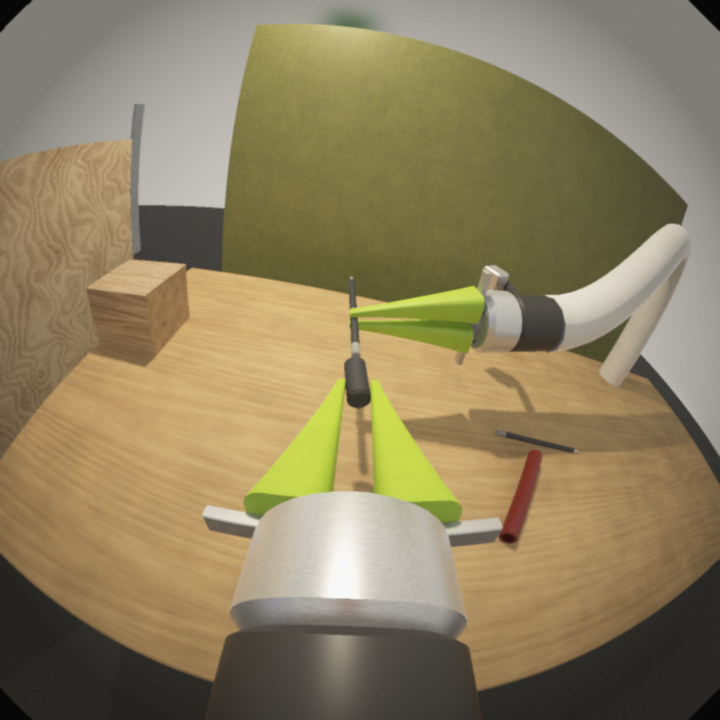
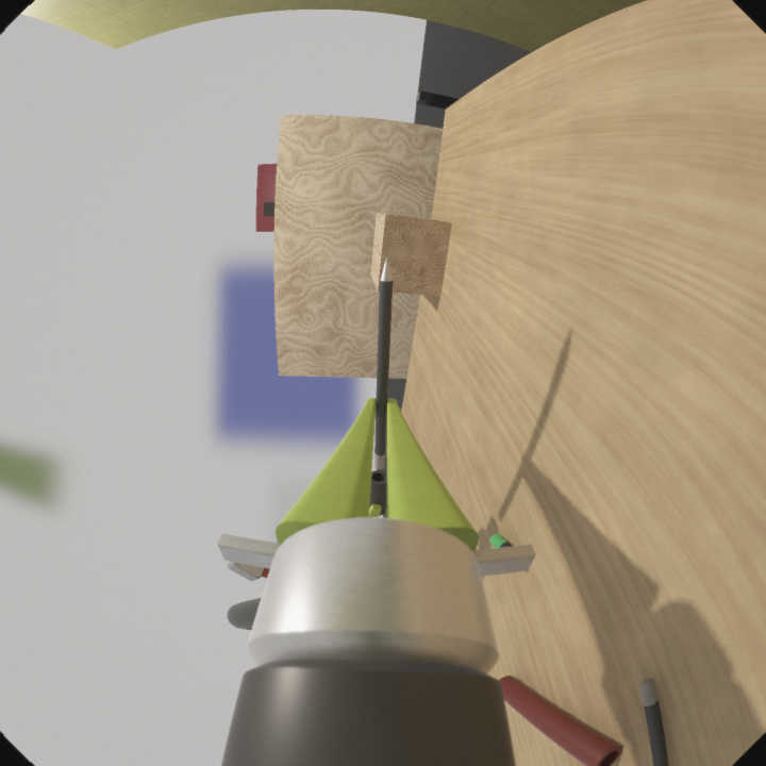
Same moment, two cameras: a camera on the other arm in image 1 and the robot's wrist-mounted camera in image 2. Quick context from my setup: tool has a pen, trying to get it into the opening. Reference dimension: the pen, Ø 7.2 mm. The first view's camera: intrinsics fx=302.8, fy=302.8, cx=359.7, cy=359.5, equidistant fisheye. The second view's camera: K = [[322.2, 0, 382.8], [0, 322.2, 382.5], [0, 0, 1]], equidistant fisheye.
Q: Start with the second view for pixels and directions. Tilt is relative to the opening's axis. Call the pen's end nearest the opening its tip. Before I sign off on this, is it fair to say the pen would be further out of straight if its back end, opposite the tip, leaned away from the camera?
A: No

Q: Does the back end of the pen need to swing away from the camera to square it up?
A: Yes

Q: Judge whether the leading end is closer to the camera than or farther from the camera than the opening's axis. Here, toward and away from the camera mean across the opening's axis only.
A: closer
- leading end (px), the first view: (356, 356)
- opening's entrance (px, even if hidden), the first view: (354, 365)
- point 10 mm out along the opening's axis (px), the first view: (353, 356)
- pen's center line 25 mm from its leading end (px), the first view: (354, 336)
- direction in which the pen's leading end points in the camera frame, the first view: [0.05, 0.65, -0.76]
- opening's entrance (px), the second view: (378, 477)
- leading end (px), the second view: (379, 467)
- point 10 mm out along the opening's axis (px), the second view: (378, 466)
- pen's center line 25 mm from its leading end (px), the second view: (380, 439)
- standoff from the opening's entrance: 1.07 cm
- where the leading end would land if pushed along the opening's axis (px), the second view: (378, 478)
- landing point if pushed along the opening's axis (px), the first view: (357, 365)
